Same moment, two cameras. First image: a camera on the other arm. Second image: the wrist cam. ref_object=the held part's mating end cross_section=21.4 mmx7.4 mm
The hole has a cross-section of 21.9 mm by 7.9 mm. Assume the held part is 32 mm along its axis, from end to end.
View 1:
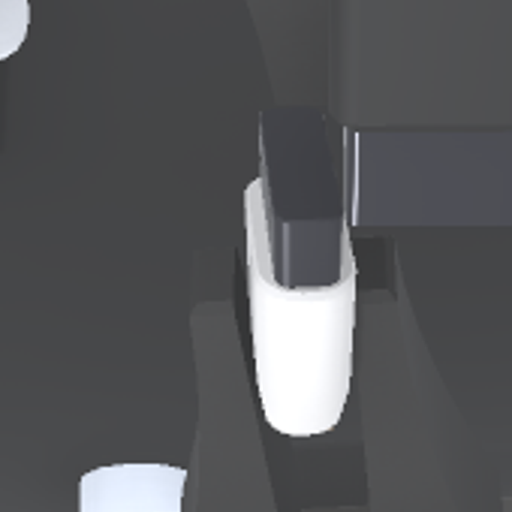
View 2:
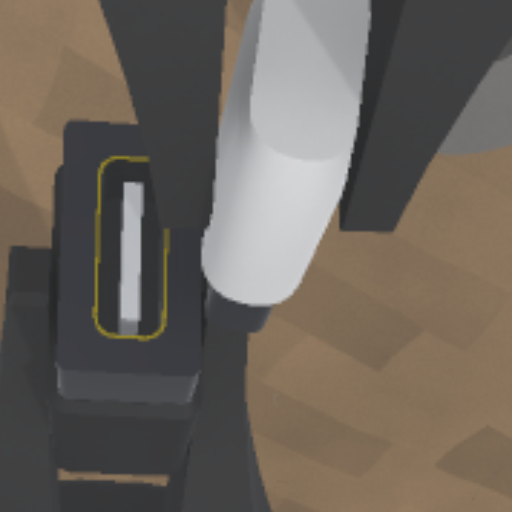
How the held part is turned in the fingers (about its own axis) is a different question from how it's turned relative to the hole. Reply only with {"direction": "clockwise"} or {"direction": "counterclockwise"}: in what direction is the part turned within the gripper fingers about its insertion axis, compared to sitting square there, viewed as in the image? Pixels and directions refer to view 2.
{"direction": "clockwise"}
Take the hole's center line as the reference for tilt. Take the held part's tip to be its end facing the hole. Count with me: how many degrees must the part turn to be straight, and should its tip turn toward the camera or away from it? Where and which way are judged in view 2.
3.4 degrees, away from the camera.
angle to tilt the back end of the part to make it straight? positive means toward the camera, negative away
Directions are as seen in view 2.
+3.4°
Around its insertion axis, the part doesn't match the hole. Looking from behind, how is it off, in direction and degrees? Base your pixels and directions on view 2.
Clockwise by 7.0°
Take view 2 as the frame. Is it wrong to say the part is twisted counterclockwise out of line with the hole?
Yes
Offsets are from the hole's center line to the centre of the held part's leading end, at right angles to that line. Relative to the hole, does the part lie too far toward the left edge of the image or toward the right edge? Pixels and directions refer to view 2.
It lies too far toward the right edge.
